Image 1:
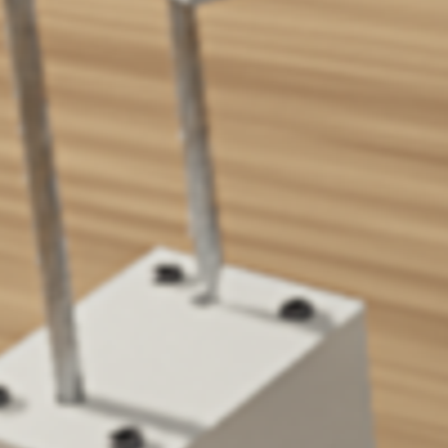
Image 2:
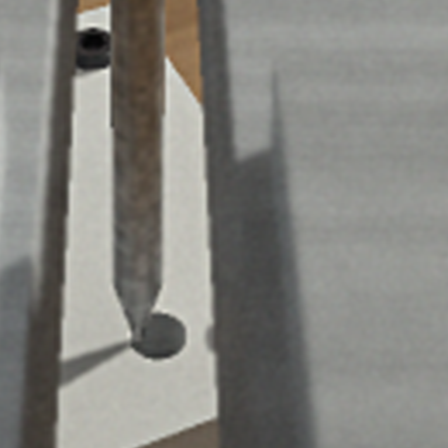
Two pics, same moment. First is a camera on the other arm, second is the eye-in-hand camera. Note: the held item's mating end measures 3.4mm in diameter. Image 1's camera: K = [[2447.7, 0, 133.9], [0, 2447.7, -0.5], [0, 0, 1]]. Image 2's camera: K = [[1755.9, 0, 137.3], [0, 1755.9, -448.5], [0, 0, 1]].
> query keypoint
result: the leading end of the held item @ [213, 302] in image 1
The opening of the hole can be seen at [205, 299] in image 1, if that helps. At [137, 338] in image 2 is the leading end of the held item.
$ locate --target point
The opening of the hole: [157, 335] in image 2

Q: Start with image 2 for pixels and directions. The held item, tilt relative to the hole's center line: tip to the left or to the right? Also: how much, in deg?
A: 0°
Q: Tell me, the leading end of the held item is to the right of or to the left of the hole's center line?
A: Left
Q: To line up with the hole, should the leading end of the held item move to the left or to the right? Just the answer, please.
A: Right
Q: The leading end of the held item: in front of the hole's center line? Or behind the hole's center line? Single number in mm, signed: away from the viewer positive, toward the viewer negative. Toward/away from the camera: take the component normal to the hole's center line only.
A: -0.3
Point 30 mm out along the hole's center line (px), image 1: [180, 62]
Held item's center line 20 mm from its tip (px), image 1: [196, 144]
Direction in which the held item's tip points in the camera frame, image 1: [0.11, 0.93, 0.36]
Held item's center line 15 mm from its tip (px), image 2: [137, 164]
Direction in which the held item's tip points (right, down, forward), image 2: [0.00, 0.92, 0.39]
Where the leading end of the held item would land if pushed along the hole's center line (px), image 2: [137, 339]
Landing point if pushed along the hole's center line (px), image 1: [214, 303]
